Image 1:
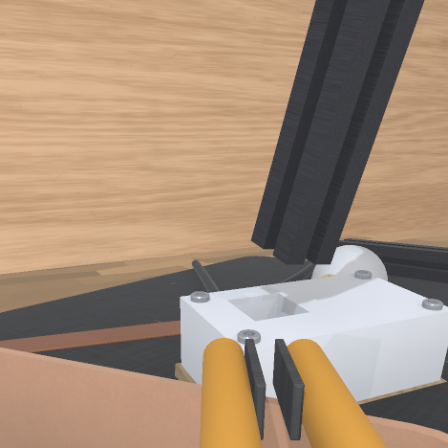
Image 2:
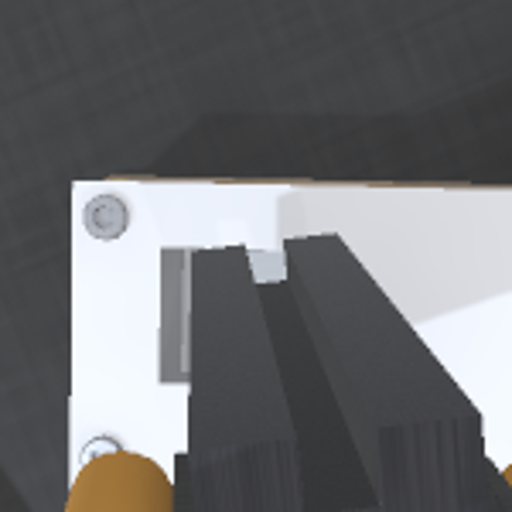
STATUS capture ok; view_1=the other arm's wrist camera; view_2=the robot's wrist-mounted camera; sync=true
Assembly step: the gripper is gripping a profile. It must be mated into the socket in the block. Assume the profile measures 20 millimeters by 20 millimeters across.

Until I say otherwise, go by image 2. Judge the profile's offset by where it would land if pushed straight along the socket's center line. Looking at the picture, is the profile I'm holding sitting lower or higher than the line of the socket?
higher
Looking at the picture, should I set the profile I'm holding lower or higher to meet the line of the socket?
lower
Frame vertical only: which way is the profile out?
Toward the top
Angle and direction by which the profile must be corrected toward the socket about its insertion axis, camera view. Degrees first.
8.1° clockwise
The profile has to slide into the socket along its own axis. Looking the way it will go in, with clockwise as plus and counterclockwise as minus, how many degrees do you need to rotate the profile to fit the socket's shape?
+8.1°
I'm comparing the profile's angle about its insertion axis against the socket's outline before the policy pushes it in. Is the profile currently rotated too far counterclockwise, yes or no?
Yes.
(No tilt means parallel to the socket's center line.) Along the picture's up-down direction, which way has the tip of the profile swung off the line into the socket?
Upward
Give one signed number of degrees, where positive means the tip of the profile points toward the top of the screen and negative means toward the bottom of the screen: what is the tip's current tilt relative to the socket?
8.7
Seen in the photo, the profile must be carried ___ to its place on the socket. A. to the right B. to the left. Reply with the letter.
B
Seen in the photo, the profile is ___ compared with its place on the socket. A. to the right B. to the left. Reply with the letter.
A
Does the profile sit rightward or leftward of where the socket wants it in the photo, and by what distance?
Rightward, 9 mm
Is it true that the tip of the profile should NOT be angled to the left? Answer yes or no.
yes
